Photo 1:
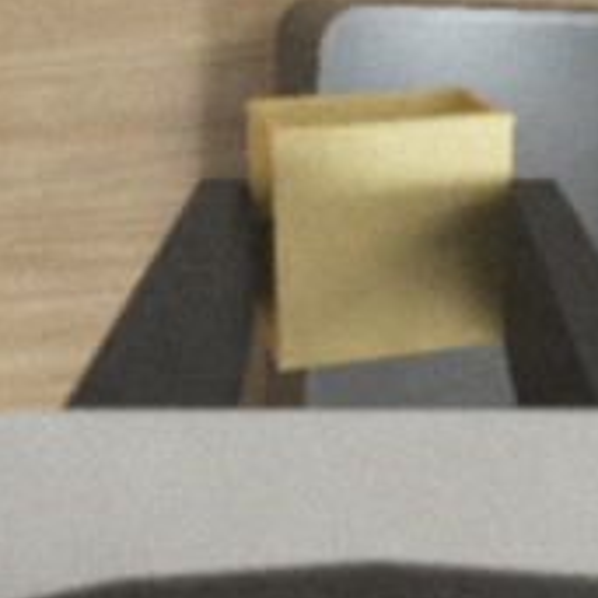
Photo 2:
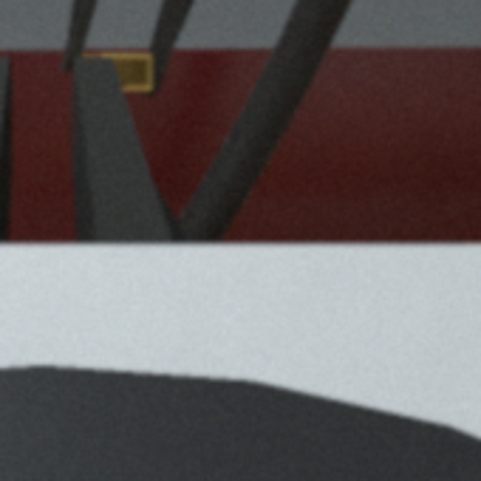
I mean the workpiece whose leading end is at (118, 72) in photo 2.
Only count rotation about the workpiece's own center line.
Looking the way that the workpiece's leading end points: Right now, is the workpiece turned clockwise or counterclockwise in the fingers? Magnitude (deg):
clockwise, 16.7 degrees
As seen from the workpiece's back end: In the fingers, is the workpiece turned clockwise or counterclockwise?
clockwise
